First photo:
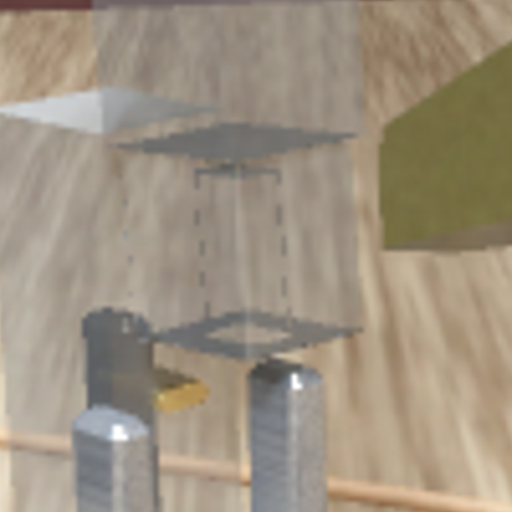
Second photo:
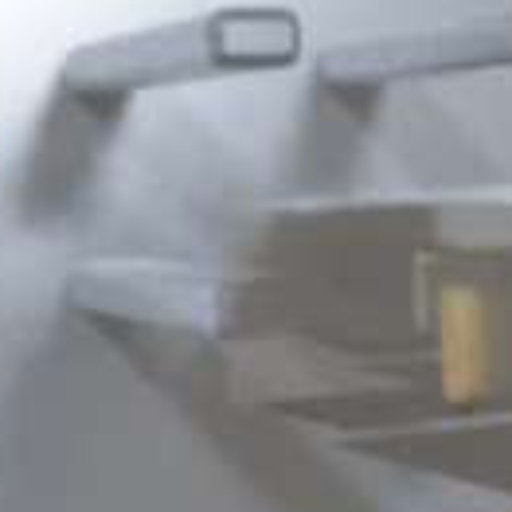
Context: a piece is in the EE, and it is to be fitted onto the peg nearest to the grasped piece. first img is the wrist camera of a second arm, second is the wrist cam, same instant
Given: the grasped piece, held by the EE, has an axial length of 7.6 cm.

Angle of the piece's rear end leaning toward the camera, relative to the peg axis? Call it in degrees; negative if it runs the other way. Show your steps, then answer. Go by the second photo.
If it were straight, the piece would be seen about 22° from end-on
It's seen about 25° from end-on
Its rear end leans 25 - 22 = 3° away from the camera, so its leading end points toward the camera
Answer: -3

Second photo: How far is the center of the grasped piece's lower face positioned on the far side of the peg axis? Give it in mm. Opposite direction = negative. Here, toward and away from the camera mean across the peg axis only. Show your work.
The second photo: leading end at (331, 296), peg at (268, 309)
The first photo: leading end at (248, 334), peg at (284, 365)
Let g be the gap along the axis, d the offset away from the second photo's camera, and s the offset downward in the second photo
s ≈ -1.9 mm
In the second photo it looks 5.2 mm out along the axis: 0.34 g + 0.94 d + 0.01 s = 5.2
In the first photo it looks 3.5 mm out along the axis: 0.96 g + 0.26 d + 0.14 s = 3.5
Solving: g = 2.7 mm, d = 4.6 mm
Answer: 4.6

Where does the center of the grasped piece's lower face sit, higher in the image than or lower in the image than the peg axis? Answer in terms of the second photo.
Higher

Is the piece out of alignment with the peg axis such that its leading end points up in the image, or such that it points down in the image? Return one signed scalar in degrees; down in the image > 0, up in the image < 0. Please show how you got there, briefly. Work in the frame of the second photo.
Leading end at (331, 296)
20 mm back along its center line: (440, 309)
If it were straight, that would be at (426, 310)
The difference has a component of 3.0 px up in the image
At about 13.0 px/mm, that's 3.0 / 13.0 = 0.2 mm
Its rear end leans asin(0.2 / 20) = 1° that way, so its leading end points down in the image
Answer: 1
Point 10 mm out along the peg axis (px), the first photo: (281, 275)
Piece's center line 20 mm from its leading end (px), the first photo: (234, 152)
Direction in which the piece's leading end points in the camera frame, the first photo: [0.07, 0.96, 0.26]
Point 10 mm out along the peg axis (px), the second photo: (309, 316)
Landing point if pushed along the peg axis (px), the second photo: (320, 295)
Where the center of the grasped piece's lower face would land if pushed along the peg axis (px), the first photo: (249, 358)
